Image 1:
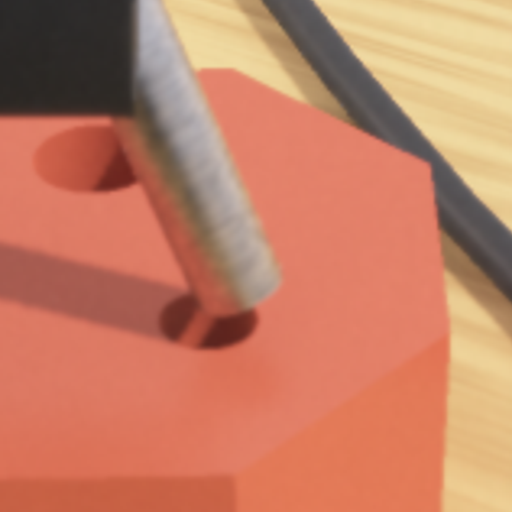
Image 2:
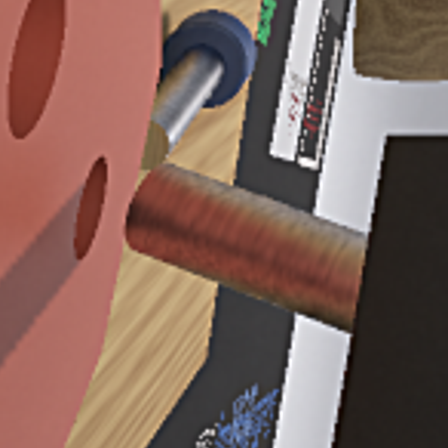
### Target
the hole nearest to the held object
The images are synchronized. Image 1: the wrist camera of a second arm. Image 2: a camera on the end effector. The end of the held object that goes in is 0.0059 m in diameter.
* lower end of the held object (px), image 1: (240, 289)
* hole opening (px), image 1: (208, 319)
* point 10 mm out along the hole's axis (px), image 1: (204, 191)
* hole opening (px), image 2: (91, 207)
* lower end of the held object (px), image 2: (153, 206)
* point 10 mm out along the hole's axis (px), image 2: (241, 228)
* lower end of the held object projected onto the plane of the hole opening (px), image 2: (101, 199)
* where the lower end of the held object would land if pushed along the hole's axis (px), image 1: (241, 332)
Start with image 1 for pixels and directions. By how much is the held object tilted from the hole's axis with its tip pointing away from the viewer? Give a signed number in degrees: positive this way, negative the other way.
-8
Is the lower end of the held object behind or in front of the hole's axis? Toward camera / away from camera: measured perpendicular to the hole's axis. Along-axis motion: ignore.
in front
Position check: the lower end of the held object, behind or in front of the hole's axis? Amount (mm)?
in front, 1.5 mm
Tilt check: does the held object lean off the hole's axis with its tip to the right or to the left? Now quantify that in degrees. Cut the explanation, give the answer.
right, 21°
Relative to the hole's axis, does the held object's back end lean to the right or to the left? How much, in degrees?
left, 21°
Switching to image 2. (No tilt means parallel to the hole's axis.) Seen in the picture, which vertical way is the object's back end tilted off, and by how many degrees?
Down, 10°
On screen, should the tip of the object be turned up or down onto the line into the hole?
down
